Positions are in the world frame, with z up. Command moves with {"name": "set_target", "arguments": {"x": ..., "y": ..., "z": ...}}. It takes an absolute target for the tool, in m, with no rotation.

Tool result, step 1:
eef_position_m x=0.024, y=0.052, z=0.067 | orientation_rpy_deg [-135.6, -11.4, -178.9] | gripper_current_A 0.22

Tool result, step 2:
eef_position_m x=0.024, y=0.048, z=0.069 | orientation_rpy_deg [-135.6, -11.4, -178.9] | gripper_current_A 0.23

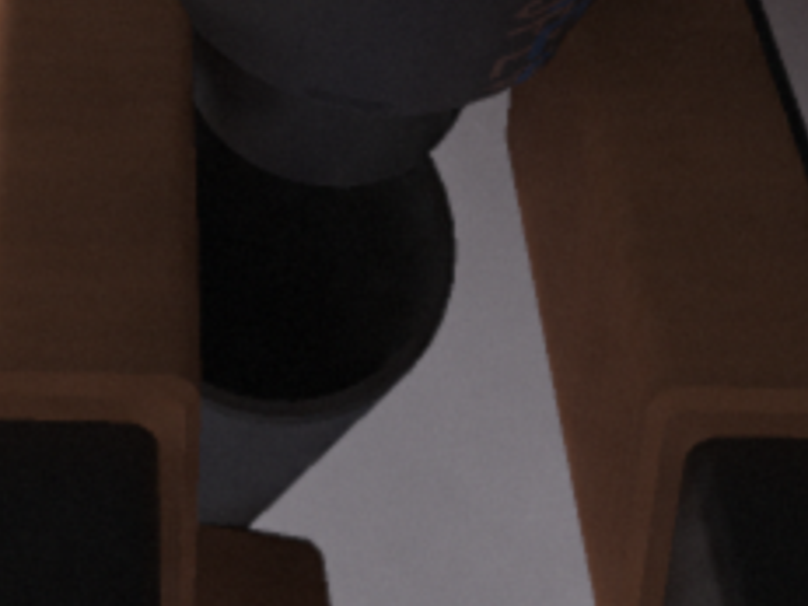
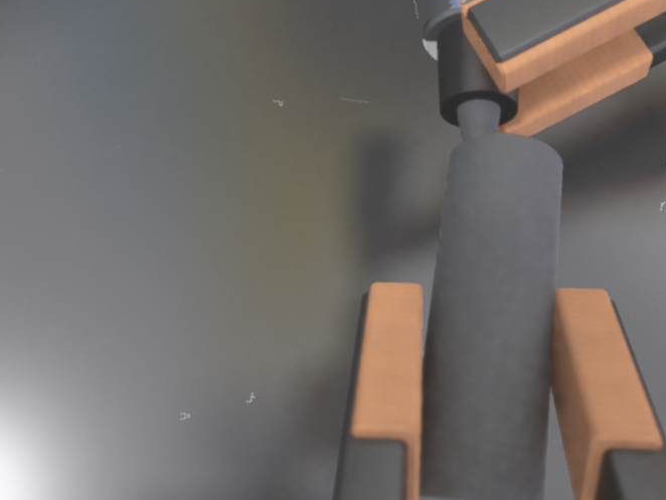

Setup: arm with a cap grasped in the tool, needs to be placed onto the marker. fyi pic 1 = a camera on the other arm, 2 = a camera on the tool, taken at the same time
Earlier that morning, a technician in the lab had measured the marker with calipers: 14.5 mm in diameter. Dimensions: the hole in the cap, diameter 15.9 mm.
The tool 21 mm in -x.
{"name": "set_target", "arguments": {"x": 0.003, "y": 0.048, "z": 0.069}}
